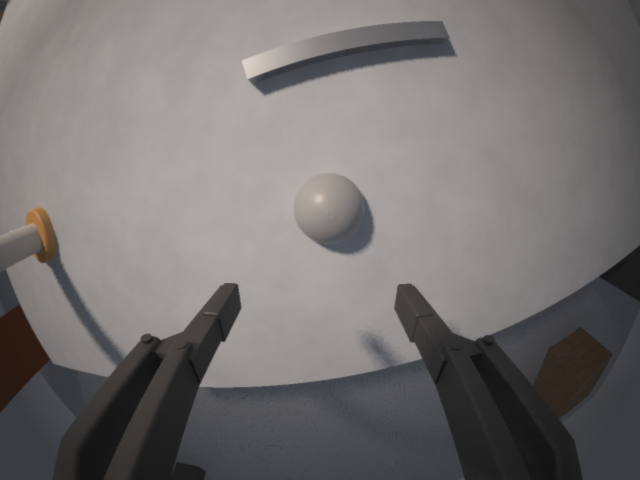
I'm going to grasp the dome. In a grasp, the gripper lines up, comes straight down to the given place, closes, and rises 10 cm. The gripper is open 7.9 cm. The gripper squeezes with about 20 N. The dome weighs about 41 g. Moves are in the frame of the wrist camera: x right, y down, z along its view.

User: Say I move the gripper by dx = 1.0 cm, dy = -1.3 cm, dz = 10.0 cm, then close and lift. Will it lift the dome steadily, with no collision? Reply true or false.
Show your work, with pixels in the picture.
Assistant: Open fingertips: (286, 257) and (374, 257)
Their height above the table: 1.6 cm
Way in: clear.
Between the pads: nothing. They close 0.8 cm to the side of it.
Answer: false

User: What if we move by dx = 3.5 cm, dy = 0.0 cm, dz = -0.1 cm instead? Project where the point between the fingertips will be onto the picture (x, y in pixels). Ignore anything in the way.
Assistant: (387, 297)

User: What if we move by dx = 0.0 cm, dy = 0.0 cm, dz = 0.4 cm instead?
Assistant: (317, 296)

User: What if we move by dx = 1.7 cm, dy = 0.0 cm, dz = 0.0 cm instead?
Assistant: (352, 298)

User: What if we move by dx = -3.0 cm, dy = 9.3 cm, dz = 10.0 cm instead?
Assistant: (287, 365)
